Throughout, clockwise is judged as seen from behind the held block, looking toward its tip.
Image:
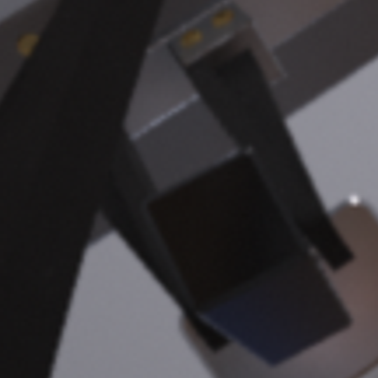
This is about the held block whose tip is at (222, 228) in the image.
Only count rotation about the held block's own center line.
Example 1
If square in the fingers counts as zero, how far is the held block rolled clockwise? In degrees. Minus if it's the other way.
-6

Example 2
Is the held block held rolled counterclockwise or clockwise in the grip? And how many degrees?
Counterclockwise, 6 deg
